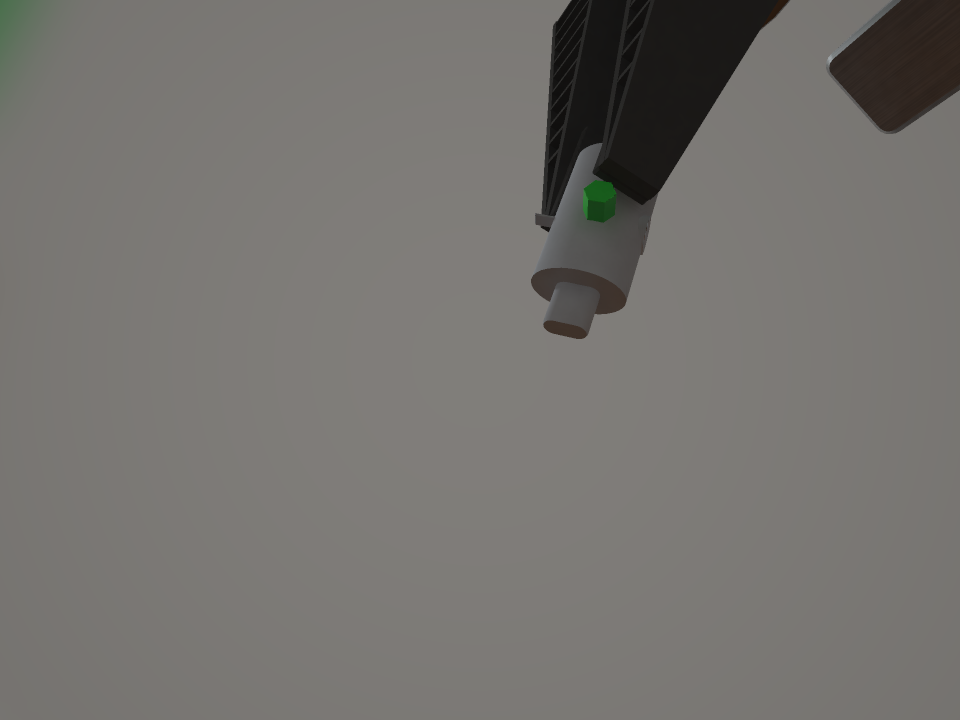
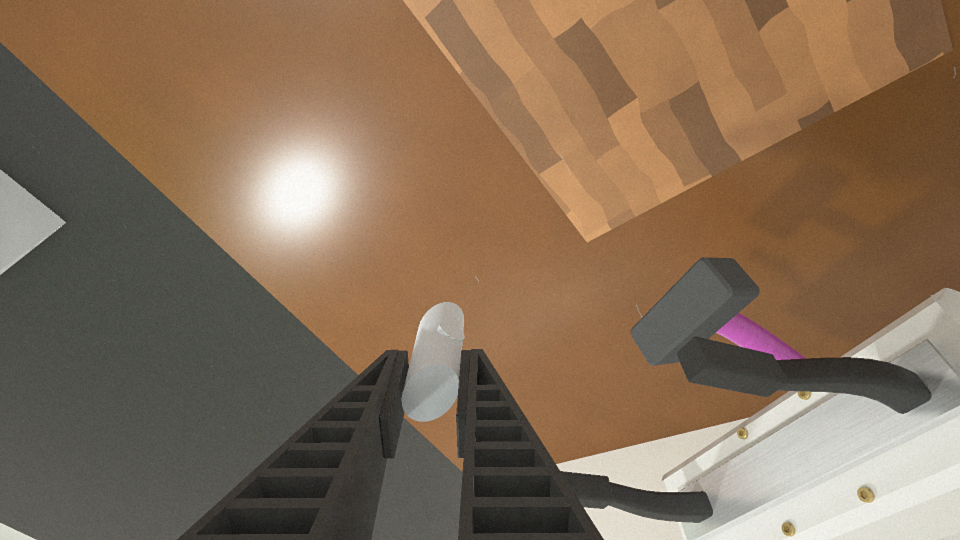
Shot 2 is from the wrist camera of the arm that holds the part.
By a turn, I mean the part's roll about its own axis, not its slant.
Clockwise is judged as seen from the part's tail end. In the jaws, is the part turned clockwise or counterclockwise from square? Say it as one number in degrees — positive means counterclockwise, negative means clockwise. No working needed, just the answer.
-31

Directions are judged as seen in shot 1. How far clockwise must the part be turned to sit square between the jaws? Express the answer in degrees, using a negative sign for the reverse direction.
31

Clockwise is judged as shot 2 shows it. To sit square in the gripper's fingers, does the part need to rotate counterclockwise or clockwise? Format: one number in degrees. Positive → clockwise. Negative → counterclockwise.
-31
